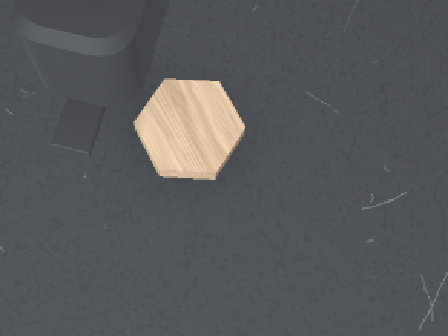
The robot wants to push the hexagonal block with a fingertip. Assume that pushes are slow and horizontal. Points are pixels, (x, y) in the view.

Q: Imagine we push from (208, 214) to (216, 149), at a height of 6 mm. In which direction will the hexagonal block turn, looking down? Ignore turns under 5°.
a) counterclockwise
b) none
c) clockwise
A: a
